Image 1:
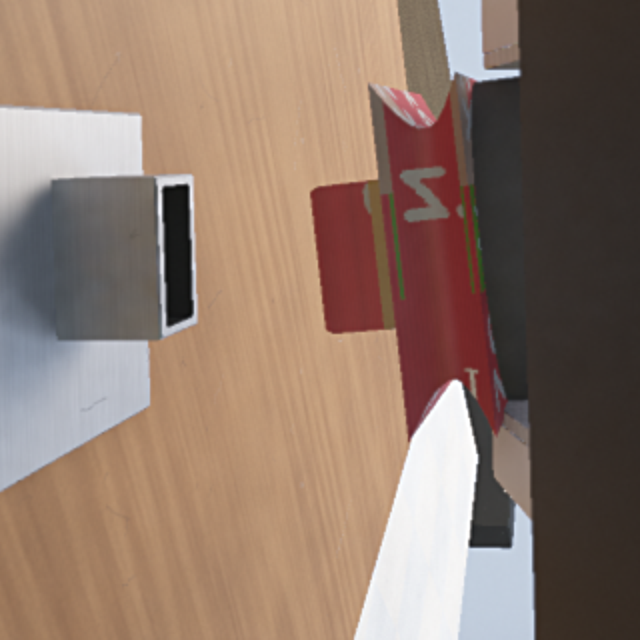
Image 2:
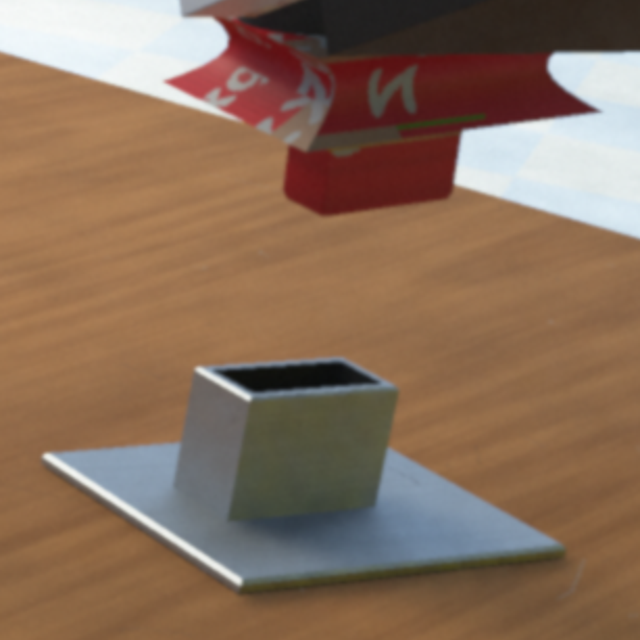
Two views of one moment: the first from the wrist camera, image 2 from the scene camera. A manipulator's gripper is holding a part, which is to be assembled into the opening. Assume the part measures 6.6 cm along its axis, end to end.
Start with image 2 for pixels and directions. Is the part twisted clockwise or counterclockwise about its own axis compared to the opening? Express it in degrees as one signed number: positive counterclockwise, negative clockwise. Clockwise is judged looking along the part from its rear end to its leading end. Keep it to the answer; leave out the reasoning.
0.0

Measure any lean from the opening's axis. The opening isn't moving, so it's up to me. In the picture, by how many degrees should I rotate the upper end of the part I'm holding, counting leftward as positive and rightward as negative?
-3.0°

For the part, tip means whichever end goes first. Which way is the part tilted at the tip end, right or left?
Right

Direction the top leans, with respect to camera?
Toward the camera.

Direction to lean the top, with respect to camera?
Away from the camera.

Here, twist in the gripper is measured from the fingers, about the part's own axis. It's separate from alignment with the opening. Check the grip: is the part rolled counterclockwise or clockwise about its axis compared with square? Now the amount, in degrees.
0.0°

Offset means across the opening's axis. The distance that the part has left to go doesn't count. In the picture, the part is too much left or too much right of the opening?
Too much right

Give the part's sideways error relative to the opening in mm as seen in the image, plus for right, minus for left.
+4 mm

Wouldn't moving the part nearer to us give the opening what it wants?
No

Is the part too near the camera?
Yes
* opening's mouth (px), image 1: (178, 253)
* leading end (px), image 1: (327, 257)
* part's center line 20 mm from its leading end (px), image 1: (454, 245)
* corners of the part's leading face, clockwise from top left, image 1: (309, 191), (328, 188), (343, 320), (325, 331)
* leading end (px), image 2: (367, 198)
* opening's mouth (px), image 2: (297, 376)
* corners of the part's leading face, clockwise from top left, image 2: (284, 197), (409, 179), (449, 199), (323, 217)
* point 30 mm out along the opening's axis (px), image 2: (338, 166)
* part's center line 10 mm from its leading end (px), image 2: (377, 126)
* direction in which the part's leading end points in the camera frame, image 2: [-0.05, 0.91, 0.40]
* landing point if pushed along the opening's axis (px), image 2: (328, 393)
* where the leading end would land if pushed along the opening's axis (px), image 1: (157, 259)

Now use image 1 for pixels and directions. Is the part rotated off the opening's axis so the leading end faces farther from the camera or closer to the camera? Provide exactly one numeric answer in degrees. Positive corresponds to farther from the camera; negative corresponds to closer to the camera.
1.6

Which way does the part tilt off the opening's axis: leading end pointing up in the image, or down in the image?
down

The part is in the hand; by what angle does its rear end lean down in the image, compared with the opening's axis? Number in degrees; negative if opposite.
-4.8
